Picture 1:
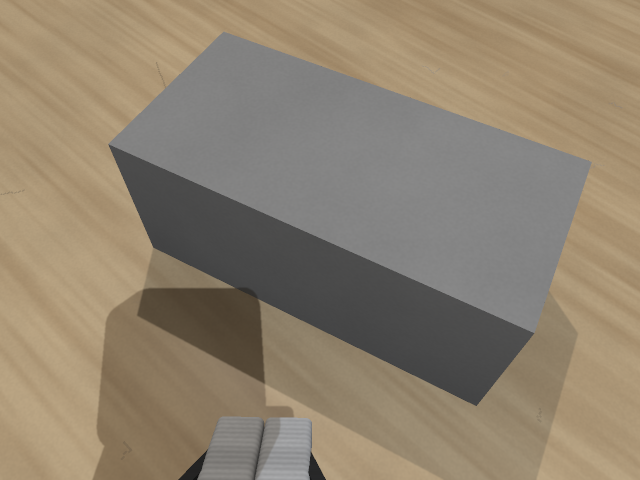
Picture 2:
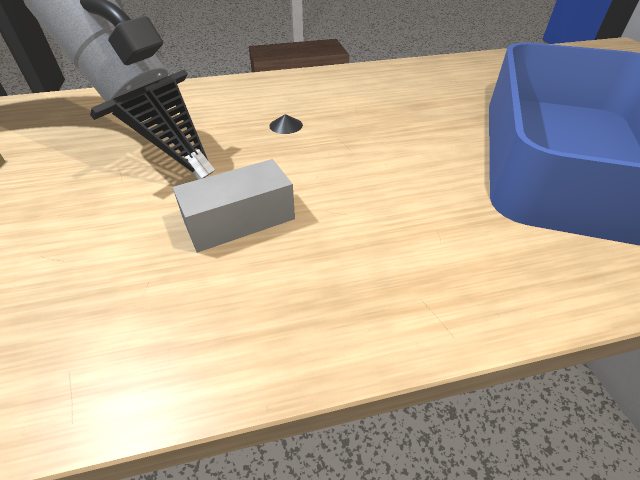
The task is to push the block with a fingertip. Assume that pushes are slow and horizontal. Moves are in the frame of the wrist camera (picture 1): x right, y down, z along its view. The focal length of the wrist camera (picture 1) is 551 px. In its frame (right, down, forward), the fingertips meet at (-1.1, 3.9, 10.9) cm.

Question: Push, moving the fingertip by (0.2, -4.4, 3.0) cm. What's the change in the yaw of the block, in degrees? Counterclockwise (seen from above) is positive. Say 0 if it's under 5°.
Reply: -15
